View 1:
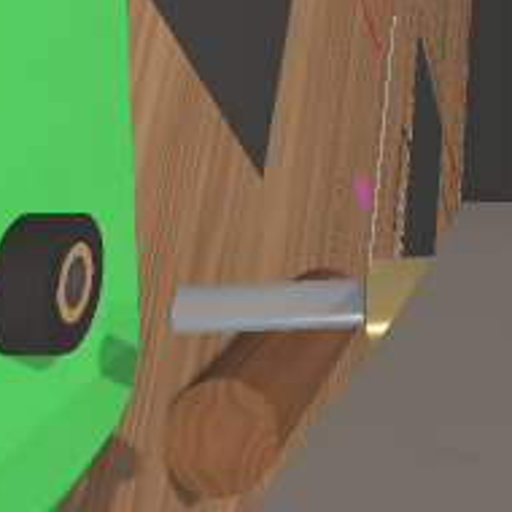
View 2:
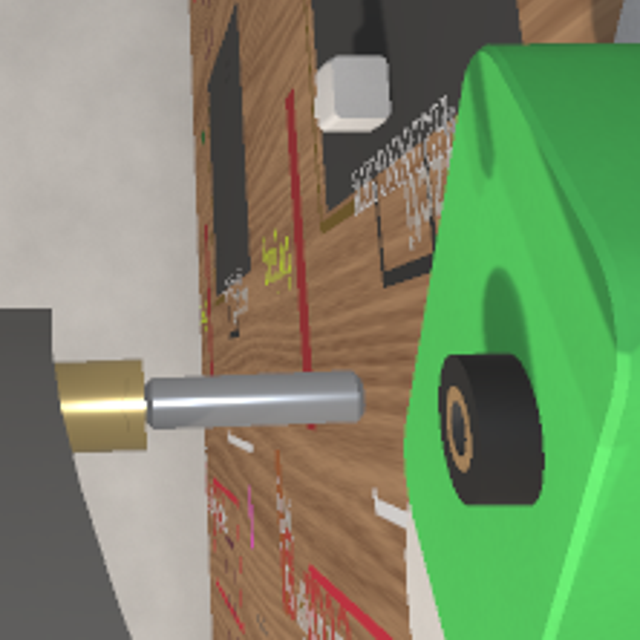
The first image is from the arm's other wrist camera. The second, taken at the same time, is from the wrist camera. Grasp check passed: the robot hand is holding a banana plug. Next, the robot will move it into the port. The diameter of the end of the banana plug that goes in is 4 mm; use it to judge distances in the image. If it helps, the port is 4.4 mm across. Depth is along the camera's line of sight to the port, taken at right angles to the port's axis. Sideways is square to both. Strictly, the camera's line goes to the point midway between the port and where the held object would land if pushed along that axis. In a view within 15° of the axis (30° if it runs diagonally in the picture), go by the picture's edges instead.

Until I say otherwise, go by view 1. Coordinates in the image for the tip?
(173, 310)

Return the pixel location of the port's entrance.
(75, 282)

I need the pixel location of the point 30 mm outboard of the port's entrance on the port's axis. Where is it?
(414, 279)

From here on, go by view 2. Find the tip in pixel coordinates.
(361, 395)

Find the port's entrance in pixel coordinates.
(458, 428)

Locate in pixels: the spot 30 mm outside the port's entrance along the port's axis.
(99, 431)

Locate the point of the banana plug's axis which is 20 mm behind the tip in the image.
(120, 404)

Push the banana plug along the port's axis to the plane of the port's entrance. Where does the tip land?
(461, 394)

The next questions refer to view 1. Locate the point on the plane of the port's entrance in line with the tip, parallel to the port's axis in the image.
(81, 311)

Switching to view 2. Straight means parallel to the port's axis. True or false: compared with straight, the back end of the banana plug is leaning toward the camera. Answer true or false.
false

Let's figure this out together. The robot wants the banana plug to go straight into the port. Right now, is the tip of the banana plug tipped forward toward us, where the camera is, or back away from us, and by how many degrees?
Forward toward us, 2 degrees.

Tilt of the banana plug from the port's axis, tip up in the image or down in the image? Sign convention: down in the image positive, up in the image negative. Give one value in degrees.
-2

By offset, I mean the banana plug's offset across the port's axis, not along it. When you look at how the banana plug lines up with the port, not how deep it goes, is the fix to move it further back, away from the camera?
Yes

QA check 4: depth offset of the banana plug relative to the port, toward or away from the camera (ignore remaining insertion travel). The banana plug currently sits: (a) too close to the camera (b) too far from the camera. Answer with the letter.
a

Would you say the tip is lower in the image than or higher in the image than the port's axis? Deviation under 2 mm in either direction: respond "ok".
higher

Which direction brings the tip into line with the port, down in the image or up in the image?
down

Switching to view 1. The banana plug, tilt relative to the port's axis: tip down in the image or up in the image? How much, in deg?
down, 2 degrees
